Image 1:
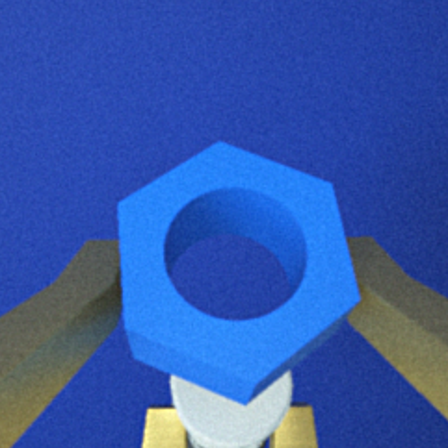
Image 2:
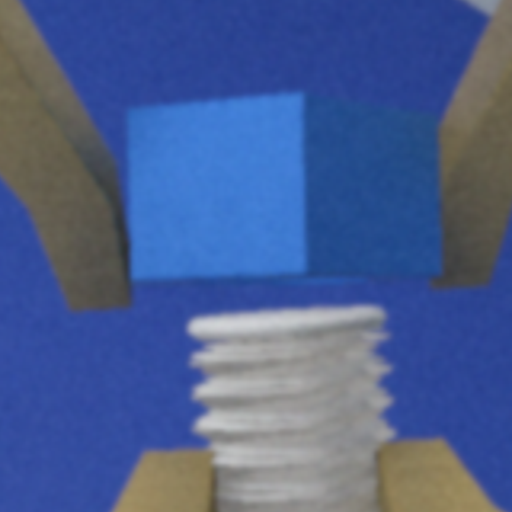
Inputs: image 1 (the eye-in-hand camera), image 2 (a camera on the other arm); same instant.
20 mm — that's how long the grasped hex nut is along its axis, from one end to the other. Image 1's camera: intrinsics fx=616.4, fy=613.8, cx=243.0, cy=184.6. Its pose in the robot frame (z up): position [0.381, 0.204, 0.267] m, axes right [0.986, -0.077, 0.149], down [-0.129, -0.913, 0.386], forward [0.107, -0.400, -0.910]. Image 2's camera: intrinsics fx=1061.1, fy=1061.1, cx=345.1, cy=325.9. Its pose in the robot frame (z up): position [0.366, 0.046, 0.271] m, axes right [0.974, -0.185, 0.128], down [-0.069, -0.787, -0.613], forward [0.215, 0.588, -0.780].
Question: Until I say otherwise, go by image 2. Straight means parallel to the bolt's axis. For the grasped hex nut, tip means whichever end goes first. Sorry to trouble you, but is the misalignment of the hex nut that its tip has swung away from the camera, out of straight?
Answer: No
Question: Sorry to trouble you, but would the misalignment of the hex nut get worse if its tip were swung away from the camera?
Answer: No
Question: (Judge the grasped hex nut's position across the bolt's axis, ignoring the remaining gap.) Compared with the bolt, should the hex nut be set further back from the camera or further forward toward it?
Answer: Further forward
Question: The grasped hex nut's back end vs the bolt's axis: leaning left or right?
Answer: Right
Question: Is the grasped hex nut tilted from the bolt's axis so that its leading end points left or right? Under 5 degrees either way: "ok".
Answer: ok
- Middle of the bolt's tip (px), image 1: [232, 381]
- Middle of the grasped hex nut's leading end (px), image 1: [229, 290]
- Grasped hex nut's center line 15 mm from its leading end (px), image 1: [233, 262]
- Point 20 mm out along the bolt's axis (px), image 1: [235, 362]
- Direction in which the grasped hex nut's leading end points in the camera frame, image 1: [-0.08, 0.49, 0.87]
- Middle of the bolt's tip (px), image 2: [287, 314]
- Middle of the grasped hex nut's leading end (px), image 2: [278, 281]
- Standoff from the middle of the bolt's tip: 3.7 mm
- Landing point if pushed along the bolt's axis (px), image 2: [280, 309]
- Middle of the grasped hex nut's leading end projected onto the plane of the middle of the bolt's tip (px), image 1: [228, 295]
